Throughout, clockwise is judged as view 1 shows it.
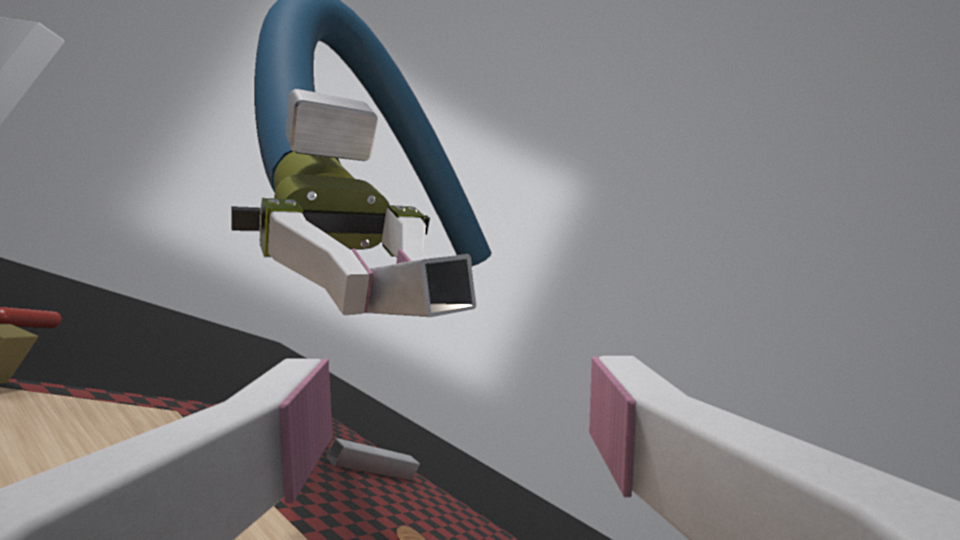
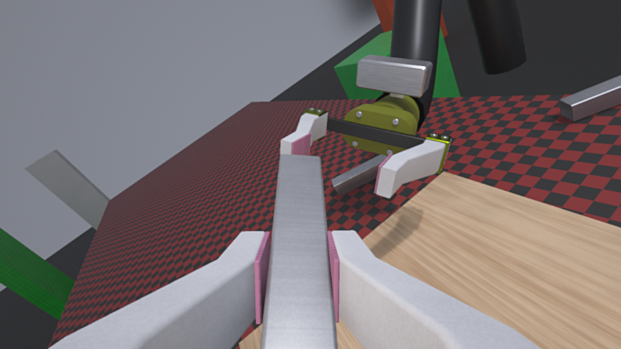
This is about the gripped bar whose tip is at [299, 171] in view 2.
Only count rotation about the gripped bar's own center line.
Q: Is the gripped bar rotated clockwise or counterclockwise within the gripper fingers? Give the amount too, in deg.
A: 5° counterclockwise

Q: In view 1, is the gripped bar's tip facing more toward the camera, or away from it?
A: toward

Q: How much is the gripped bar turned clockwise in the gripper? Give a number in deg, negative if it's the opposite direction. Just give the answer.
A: -5
